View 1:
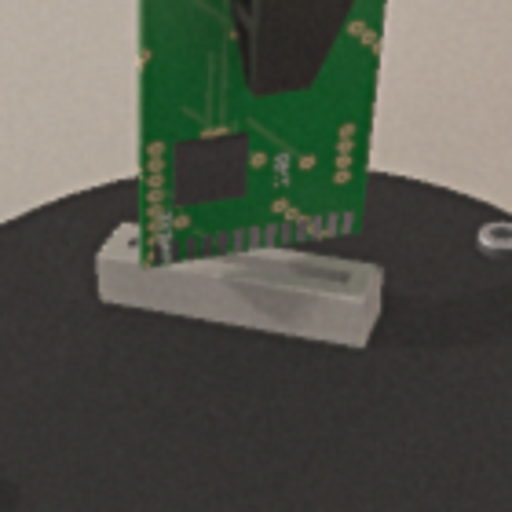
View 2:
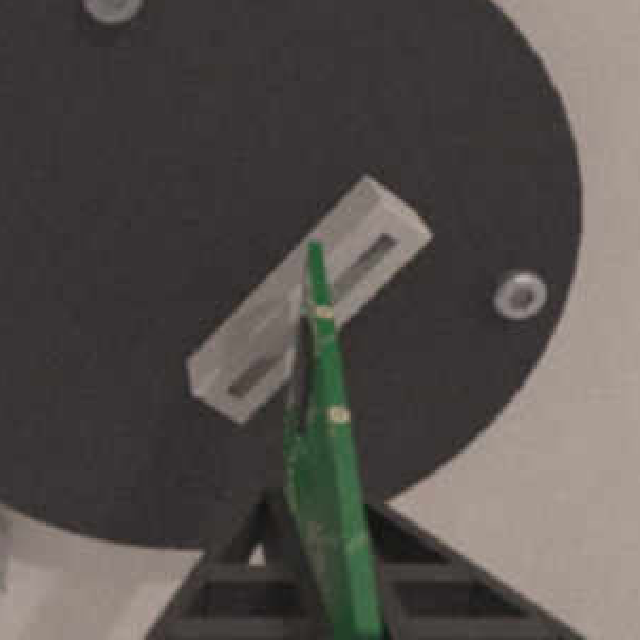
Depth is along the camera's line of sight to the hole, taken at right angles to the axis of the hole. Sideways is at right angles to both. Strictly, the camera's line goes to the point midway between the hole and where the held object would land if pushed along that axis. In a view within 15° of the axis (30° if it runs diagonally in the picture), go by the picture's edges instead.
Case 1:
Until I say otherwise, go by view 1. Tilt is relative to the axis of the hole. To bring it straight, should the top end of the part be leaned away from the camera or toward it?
Lean it 9 degrees away from the camera.
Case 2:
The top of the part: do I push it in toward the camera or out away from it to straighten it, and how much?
Out away from the camera, 9 degrees
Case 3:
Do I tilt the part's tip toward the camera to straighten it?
Yes.
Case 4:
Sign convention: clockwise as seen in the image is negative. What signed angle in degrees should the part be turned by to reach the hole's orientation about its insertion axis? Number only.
-36
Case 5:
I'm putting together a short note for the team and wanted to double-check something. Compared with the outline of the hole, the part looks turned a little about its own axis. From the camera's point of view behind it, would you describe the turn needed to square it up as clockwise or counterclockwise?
Clockwise
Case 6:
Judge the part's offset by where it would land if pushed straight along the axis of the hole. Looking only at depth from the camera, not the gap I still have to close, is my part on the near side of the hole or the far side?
It's on the near side.
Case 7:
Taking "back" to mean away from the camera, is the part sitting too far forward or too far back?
too far forward
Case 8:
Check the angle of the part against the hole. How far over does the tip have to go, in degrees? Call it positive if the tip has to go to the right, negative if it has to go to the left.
+4°
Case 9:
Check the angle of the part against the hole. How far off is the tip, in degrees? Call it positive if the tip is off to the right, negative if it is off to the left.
-4°
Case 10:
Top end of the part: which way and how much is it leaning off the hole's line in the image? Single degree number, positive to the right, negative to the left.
4°
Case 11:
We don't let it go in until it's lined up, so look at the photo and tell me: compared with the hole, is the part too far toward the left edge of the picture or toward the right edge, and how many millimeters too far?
Toward the right edge, 2 mm
